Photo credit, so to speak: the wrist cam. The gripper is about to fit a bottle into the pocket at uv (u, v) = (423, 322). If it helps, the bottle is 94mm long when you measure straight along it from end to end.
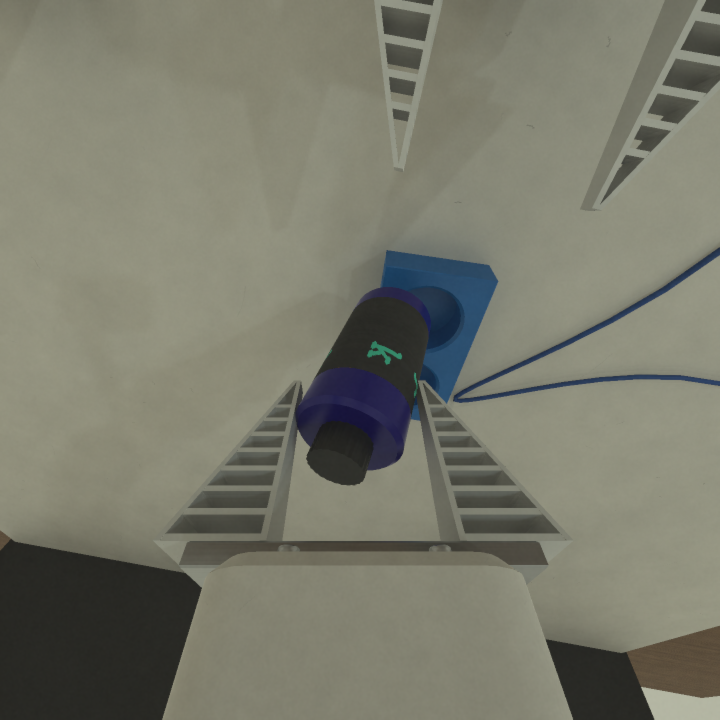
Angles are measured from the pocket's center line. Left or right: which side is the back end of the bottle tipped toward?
Left
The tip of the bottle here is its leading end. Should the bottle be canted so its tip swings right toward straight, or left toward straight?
Left
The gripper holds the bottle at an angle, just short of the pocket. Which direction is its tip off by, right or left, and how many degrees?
Right, 11.0 degrees
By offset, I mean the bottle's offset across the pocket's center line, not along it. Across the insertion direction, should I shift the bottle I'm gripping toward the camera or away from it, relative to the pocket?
I should shift it away from the camera.
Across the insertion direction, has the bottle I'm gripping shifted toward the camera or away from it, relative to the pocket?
It has shifted toward the camera.
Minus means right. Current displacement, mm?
18.1 mm
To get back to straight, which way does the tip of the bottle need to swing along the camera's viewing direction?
Away from the camera
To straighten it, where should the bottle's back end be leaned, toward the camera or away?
It should be leaned toward the camera.
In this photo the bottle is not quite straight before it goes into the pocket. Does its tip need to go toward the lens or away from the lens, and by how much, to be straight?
Away from the lens, 1.5°
